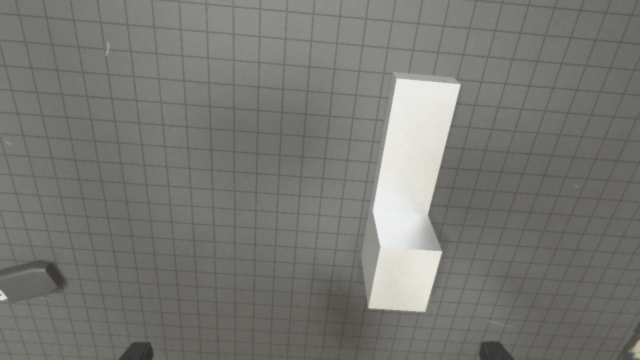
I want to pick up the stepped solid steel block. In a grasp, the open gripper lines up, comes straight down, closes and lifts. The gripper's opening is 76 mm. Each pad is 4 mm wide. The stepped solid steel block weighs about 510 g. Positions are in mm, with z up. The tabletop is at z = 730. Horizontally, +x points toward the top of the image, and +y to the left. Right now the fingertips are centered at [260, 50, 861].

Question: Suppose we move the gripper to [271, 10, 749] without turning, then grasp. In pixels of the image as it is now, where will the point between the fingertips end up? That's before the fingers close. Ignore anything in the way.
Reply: [406, 123]

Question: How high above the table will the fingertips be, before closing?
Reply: 19 mm

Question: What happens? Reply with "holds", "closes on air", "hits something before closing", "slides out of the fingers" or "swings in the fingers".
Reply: closes on air

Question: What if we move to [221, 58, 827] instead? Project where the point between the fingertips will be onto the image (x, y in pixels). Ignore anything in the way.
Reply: [291, 347]

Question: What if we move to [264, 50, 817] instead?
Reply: [316, 225]

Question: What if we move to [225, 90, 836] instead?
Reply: [191, 359]

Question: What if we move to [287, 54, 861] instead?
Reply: [292, 252]

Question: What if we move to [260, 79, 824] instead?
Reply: [221, 250]

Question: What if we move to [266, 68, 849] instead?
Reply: [241, 293]
